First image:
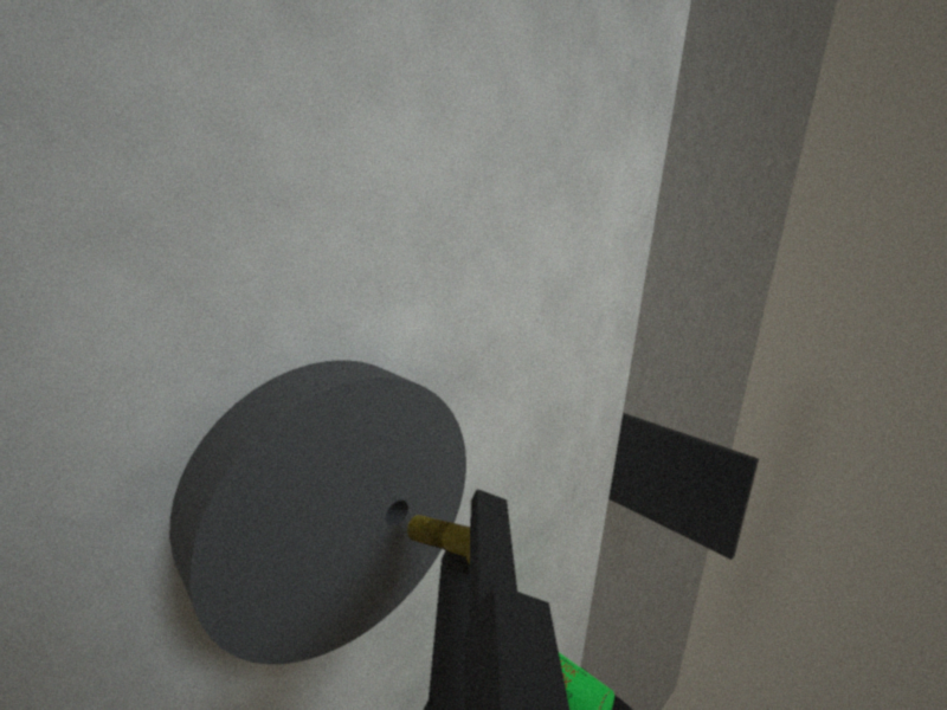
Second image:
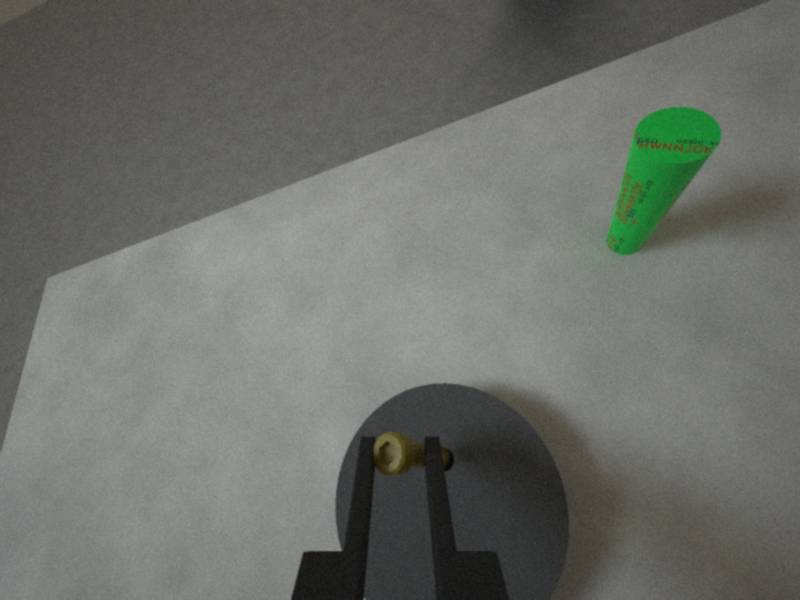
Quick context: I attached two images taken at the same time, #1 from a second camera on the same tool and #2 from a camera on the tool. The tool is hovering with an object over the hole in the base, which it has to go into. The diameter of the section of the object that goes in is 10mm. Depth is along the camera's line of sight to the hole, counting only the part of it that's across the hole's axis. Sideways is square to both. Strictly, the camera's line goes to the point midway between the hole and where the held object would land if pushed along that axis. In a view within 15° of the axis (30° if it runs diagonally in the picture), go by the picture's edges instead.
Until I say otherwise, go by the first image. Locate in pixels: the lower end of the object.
(416, 527)
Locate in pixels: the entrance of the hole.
(397, 513)
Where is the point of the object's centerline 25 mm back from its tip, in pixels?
(461, 539)
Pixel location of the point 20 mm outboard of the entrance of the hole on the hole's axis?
(427, 537)
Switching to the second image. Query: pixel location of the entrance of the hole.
(442, 459)
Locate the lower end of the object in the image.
(439, 456)
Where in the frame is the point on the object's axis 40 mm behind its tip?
(390, 453)
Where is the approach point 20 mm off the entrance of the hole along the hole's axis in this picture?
(435, 458)
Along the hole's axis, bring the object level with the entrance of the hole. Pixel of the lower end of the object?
(443, 456)
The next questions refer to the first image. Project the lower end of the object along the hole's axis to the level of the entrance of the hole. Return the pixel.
(399, 514)
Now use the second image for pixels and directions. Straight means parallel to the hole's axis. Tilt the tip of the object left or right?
Left
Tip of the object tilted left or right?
Right
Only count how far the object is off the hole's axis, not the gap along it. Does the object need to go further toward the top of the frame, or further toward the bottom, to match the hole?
Further toward the bottom
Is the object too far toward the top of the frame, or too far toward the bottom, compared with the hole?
Too far toward the top
